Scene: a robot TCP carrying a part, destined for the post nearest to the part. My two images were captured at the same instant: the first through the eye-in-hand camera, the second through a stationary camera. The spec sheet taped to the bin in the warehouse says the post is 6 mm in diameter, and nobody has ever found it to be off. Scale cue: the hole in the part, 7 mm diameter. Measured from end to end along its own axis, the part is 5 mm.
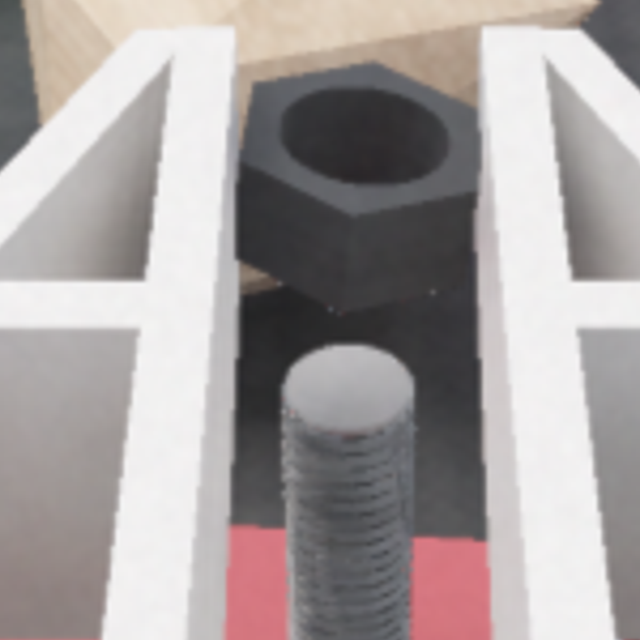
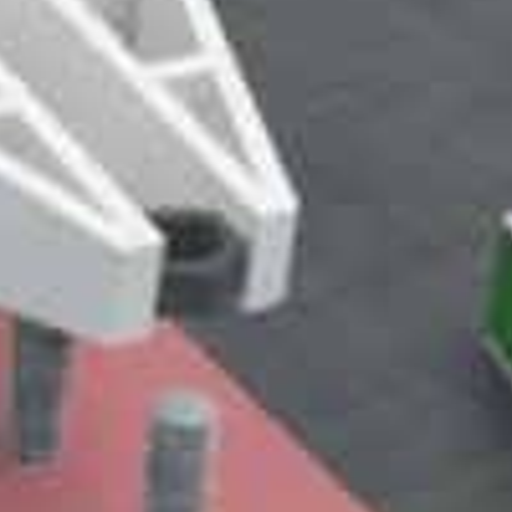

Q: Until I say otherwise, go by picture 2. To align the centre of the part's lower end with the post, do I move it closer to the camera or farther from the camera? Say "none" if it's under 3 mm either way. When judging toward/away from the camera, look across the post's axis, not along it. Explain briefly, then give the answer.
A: Picture 2: bottom at [180, 288], post at [185, 405]
Picture 1: bottom at [351, 236], post at [349, 386]
Let g be the gap along the axis, d the offset away from picture 2's camera, and s the offset to the right in picture 2
s ≈ -1.6 mm
In picture 2 it looks 9.9 mm out along the axis: 0.85 g + 0.52 d = 9.9
In picture 1 it looks 6.2 mm out along the axis: 0.74 g - 0.53 d + 0.42 s = 6.2
Solving: g = 10.6 mm, d = 1.8 mm
Answer: none

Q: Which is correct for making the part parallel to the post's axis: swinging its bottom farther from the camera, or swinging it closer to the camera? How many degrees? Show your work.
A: If it were straight, the part would be seen about 61° from end-on
It's seen about 55° from end-on
Its top leans 61 - 55 = 6° closer to the camera, so its bottom points farther from the camera
Answer: Closer, 6°

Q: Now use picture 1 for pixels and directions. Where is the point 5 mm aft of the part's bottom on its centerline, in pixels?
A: [363, 137]

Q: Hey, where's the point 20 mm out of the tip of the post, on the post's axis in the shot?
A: [347, 15]

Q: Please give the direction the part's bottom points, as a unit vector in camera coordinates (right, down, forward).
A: [-0.10, 0.79, 0.60]

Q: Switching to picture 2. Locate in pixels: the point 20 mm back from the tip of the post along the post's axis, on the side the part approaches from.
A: [209, 203]

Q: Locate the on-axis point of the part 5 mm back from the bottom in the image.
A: [183, 240]

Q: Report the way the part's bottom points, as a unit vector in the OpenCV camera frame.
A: [-0.03, 0.83, 0.56]

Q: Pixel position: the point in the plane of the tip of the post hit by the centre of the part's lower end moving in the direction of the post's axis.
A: [168, 392]

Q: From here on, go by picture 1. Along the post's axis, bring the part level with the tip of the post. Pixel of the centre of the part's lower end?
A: [352, 423]
